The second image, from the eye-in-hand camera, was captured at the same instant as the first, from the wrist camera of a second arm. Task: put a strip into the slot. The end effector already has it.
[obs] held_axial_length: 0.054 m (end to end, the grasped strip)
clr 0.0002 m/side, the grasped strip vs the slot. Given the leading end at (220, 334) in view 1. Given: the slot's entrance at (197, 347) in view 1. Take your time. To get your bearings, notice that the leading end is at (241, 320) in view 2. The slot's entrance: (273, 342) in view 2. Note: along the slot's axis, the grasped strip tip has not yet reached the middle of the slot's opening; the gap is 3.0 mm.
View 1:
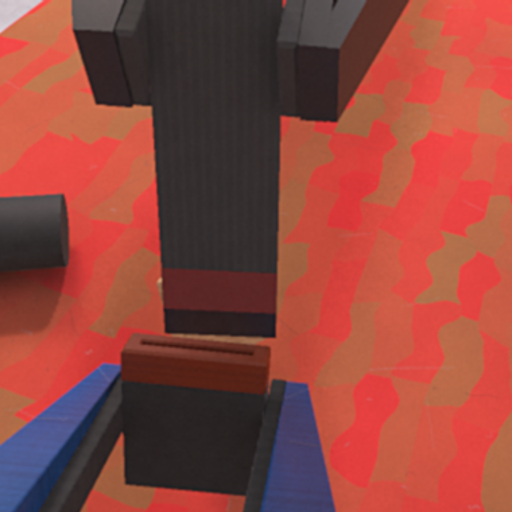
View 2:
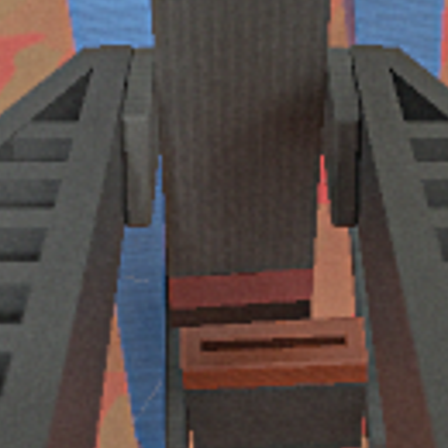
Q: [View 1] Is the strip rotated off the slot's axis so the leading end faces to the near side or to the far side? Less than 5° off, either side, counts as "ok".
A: ok

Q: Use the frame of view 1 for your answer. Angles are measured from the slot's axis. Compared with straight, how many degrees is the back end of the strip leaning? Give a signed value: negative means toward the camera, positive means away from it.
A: -3°

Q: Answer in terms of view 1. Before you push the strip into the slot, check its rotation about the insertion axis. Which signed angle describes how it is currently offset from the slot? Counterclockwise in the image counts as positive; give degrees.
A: +3°

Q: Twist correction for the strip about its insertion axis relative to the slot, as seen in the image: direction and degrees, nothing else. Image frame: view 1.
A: clockwise 3°

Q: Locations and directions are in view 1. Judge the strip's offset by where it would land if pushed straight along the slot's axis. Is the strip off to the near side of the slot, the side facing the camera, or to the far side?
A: near

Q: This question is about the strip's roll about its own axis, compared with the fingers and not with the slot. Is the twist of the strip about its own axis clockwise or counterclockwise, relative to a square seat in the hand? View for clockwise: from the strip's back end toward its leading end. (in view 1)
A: Counterclockwise

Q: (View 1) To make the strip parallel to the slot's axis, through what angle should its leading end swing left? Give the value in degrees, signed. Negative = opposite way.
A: 3
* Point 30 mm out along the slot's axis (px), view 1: (201, 137)
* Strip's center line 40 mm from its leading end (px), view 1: (215, 32)
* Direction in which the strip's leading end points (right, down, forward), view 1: [-0.06, 0.88, 0.48]
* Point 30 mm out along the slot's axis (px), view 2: (267, 196)
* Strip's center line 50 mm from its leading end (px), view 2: (241, 16)
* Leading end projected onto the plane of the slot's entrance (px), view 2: (242, 333)
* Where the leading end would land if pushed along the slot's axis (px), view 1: (220, 353)

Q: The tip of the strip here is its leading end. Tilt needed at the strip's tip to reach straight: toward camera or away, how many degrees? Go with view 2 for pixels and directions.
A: Away, 3°

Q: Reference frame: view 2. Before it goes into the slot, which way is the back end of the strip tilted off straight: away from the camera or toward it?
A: The back end is tilted 3° away from the camera.
